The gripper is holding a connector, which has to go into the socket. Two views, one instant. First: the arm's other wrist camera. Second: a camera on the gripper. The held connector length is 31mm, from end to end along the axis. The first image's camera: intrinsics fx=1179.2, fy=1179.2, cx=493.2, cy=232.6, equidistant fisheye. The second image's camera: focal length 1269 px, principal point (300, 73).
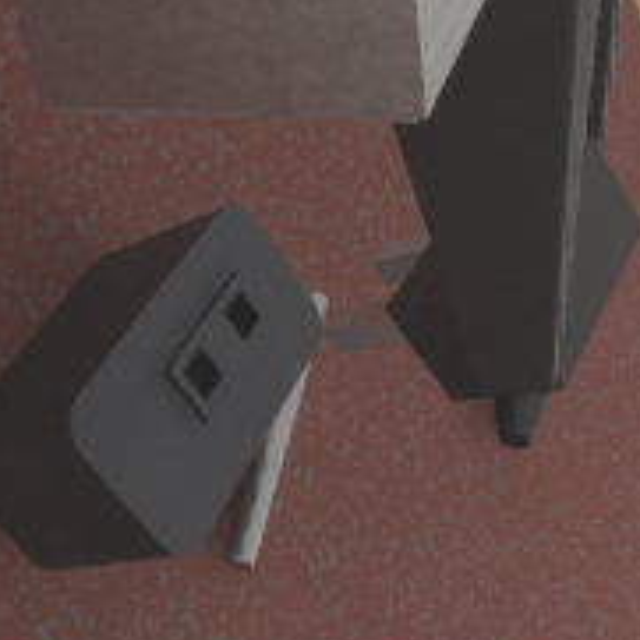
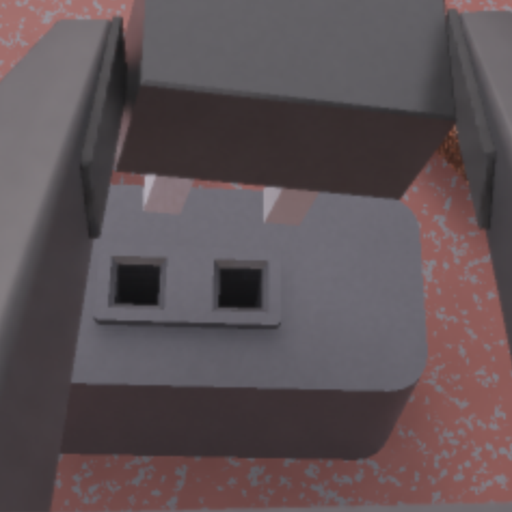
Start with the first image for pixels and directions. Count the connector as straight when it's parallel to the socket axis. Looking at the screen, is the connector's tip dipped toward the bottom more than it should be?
No

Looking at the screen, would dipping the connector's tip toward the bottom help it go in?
Yes

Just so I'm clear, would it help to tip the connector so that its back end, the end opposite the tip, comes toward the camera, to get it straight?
No

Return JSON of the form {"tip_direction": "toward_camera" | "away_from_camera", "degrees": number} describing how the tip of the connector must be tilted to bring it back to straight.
{"tip_direction": "toward_camera", "degrees": 8}

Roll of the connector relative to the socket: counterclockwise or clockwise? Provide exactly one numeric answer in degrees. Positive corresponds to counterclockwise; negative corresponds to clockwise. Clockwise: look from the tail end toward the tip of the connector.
1
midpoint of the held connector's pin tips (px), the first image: (361, 296)
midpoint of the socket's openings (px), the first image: (227, 343)
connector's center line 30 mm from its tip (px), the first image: (572, 256)
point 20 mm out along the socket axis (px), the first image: (341, 309)
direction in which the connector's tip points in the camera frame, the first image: [-0.77, 0.17, 0.61]
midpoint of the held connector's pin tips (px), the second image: (222, 201)
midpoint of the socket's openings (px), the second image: (189, 283)
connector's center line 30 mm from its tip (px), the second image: (299, 37)
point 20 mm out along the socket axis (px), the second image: (194, 206)
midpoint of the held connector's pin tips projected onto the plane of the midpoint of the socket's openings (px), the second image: (212, 303)
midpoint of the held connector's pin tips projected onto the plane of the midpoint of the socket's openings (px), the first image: (207, 342)
